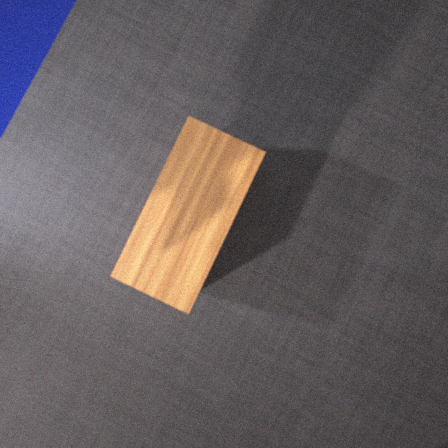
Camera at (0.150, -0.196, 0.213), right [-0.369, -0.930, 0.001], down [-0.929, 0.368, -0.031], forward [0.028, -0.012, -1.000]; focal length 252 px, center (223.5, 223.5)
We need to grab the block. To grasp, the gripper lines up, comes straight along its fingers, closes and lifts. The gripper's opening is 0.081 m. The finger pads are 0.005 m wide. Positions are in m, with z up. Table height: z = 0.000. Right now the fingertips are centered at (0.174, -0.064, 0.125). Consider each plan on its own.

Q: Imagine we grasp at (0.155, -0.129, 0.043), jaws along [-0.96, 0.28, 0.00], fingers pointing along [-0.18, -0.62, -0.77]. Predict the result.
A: It slips out as the fingers close.

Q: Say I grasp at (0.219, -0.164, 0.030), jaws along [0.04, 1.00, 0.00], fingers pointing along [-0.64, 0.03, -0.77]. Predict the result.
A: A finger hits the block on the way in.
